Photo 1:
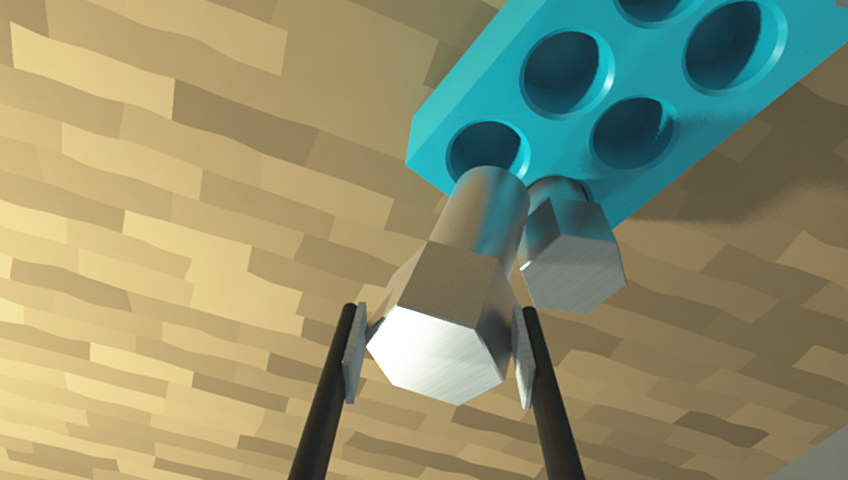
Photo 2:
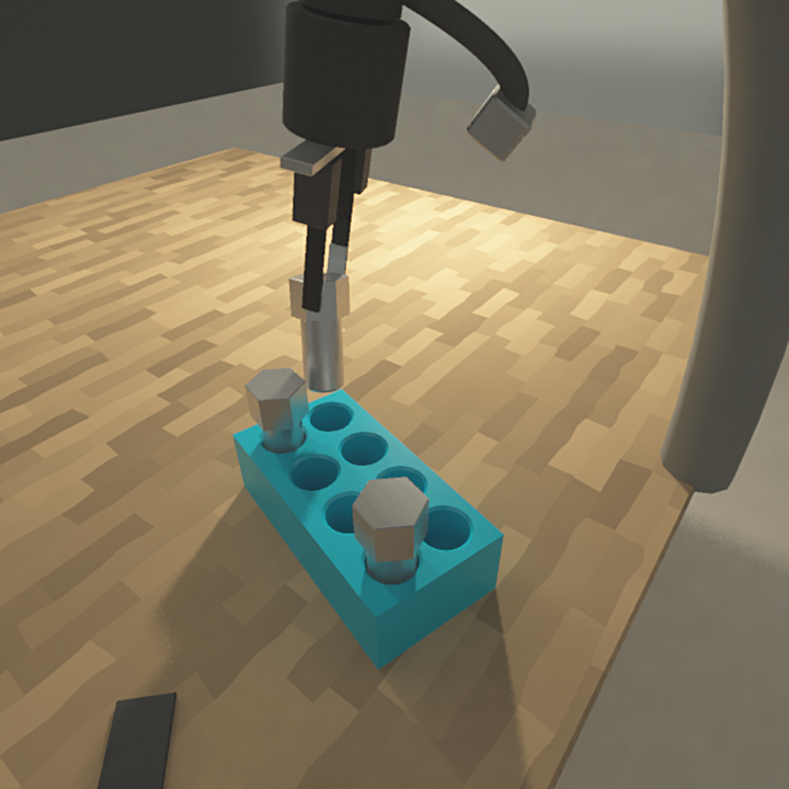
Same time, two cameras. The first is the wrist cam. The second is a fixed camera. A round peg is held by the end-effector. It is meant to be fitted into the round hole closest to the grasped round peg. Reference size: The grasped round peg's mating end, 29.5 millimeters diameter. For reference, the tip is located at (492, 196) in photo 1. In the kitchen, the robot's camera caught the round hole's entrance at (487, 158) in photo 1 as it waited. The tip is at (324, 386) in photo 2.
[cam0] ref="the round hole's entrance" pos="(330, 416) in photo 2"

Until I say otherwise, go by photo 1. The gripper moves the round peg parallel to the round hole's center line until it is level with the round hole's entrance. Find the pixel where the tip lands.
(488, 163)

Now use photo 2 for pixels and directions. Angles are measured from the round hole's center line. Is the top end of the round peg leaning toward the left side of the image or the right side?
Right side

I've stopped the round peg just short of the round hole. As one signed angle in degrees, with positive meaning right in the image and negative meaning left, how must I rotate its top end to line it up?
-2°

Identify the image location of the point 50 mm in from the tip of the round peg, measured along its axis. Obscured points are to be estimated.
(321, 319)

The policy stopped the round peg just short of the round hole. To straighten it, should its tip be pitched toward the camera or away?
Its tip should be pitched away from the camera.

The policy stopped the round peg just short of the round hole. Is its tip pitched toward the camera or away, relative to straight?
Its tip is pitched toward the camera.

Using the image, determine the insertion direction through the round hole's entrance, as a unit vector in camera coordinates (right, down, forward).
[0.01, 0.80, 0.60]

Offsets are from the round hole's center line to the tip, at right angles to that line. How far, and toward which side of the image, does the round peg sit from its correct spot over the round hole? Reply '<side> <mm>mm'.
left 2mm

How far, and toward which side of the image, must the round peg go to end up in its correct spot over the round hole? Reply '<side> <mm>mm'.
right 2mm

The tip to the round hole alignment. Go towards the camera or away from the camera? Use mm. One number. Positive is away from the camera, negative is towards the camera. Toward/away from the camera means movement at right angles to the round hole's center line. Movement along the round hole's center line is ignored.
0

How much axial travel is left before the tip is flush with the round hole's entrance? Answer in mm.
28 mm

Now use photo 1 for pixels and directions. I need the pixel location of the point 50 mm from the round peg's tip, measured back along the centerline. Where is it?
(458, 284)

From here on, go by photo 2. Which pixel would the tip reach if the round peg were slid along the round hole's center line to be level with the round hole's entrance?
(327, 416)

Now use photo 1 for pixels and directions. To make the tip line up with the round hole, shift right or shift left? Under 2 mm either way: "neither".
neither
